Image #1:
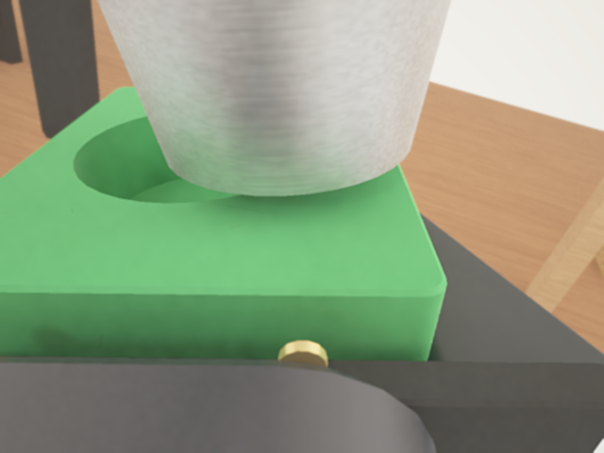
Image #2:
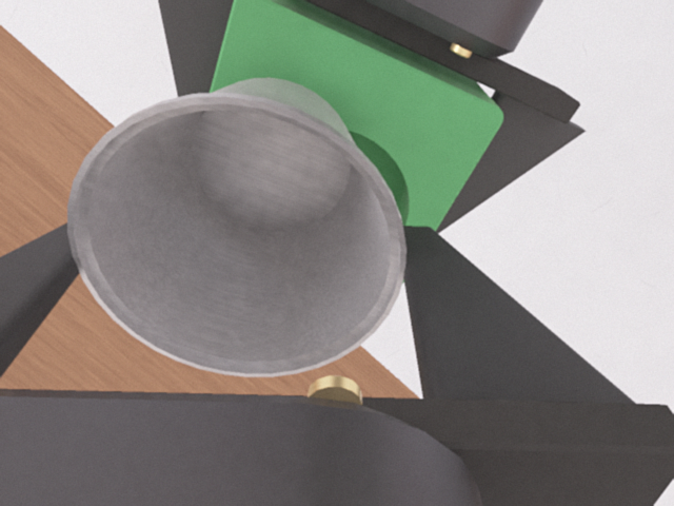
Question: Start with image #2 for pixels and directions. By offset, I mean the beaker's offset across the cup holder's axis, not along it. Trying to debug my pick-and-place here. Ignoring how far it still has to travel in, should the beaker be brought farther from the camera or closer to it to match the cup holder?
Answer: Farther

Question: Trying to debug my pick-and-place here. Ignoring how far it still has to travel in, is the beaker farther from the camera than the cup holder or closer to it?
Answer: Closer

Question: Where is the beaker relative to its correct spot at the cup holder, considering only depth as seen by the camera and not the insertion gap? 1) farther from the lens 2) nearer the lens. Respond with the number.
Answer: 2

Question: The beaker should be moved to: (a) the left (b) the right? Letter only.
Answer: b

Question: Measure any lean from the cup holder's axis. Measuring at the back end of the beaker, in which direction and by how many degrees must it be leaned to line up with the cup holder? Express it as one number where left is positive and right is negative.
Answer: +3°

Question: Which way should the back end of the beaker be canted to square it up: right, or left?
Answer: It should be canted left.

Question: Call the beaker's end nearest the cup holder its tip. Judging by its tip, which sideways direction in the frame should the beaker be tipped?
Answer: Right
